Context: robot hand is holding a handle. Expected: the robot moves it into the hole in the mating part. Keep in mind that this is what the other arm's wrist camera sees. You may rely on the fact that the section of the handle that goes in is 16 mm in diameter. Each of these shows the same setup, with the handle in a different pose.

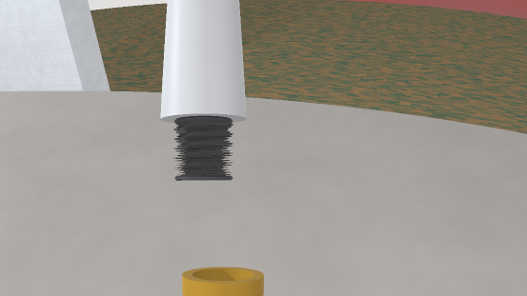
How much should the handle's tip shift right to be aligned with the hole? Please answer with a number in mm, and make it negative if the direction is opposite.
5.2

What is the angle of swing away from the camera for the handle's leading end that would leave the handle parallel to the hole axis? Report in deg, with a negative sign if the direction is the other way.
0.8

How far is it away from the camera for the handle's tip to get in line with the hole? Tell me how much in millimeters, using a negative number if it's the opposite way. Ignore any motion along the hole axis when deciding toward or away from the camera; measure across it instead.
0.7
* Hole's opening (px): [223, 274]

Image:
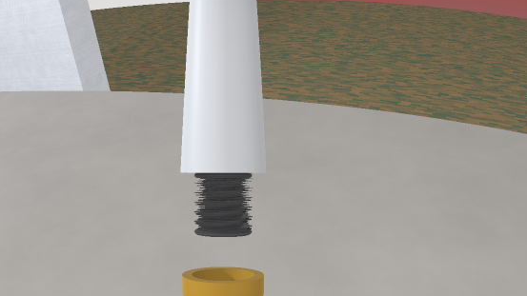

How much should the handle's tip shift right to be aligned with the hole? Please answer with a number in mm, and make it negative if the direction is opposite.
0.0

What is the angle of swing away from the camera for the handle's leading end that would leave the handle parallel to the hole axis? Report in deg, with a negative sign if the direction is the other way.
0.0

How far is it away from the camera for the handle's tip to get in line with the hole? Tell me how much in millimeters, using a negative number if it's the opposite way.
0.0
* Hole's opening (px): [223, 274]

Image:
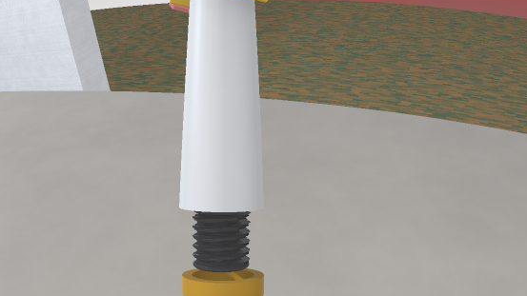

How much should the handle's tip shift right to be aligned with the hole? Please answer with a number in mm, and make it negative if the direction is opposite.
0.6

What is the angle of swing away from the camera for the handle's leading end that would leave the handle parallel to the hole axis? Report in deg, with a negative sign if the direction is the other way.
-2.8

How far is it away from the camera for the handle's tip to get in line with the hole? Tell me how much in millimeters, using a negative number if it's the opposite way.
-1.9
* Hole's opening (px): [223, 274]

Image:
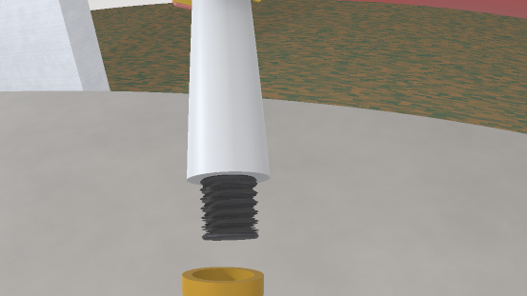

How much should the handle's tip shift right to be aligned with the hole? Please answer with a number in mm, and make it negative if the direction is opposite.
-2.0

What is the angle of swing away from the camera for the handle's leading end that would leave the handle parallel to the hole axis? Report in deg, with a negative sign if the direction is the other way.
10.5

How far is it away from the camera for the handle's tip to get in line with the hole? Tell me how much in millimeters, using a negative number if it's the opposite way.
-0.6
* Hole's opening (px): [223, 274]

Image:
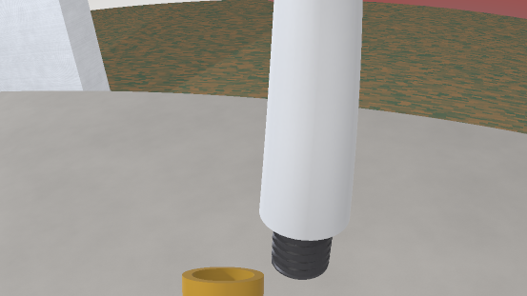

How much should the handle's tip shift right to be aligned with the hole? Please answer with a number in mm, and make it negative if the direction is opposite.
-20.7

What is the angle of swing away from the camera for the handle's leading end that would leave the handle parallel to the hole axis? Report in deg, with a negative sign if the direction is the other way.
-31.2

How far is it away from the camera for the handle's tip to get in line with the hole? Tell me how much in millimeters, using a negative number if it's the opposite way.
0.1
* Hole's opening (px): [223, 274]

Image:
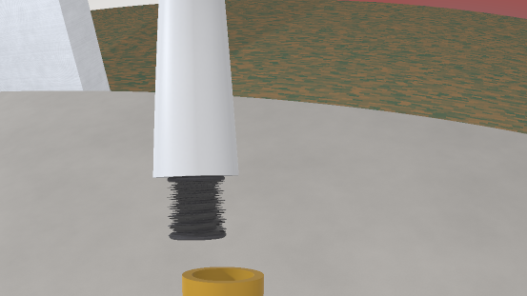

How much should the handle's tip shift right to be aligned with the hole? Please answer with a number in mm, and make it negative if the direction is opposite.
6.8

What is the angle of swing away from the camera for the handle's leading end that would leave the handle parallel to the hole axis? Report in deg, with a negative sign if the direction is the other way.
1.3

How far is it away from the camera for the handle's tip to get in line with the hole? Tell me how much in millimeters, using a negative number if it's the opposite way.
0.7
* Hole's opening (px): [223, 274]

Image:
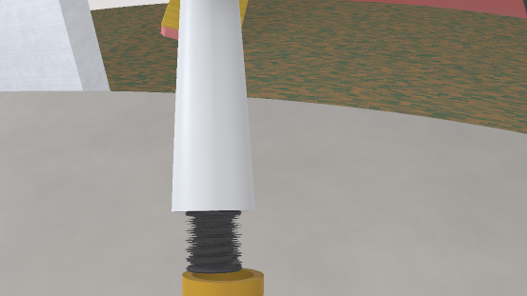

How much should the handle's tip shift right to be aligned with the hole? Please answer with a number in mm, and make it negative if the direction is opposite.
2.4

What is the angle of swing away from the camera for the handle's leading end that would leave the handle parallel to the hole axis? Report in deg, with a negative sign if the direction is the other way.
4.8

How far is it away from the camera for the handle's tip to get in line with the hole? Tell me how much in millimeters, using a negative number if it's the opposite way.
-1.6
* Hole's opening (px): [223, 274]

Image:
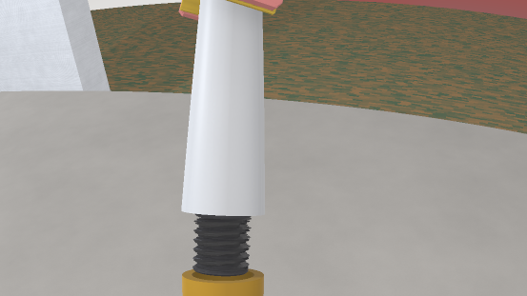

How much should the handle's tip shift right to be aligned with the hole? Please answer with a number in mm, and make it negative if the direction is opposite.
0.7

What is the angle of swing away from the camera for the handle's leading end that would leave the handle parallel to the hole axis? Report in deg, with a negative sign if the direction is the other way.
-0.2

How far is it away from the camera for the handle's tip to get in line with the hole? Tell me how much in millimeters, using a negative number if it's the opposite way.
-2.7
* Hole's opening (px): [223, 274]
